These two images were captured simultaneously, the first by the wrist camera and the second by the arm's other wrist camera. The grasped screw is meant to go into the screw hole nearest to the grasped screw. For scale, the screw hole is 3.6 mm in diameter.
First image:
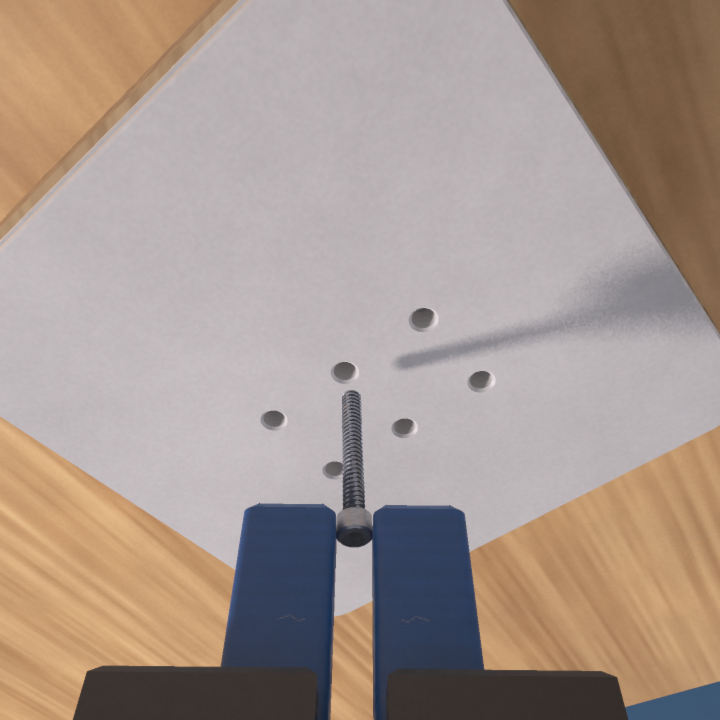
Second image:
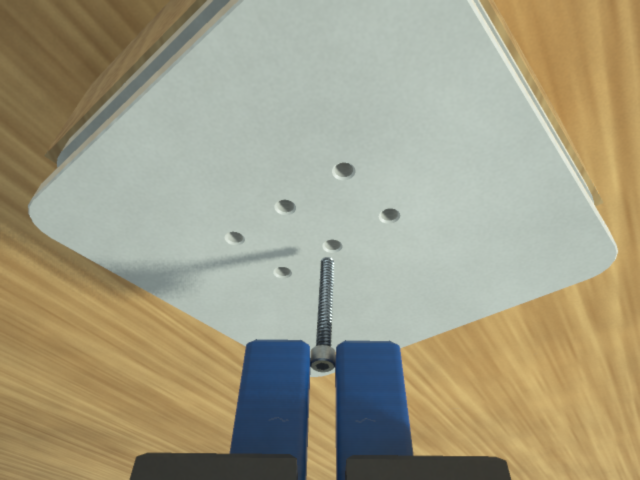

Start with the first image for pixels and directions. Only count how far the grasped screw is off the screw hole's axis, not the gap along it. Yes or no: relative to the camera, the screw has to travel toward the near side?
Yes
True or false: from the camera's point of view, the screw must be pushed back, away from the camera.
False
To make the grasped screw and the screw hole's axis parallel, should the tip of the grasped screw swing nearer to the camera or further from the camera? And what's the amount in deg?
Further, 3°
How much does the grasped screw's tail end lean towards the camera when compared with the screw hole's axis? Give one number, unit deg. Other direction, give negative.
-3
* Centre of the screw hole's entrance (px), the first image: [344, 372]
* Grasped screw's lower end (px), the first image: [351, 396]
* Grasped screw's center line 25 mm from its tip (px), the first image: [354, 531]
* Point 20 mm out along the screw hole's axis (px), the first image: [344, 463]
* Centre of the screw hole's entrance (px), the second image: [332, 246]
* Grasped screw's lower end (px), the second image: [327, 261]
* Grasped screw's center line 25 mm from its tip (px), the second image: [322, 361]
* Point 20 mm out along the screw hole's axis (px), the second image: [330, 321]
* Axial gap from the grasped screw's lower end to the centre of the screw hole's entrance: 4.9 mm
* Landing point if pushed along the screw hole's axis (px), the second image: [328, 244]
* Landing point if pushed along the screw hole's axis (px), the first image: [351, 376]
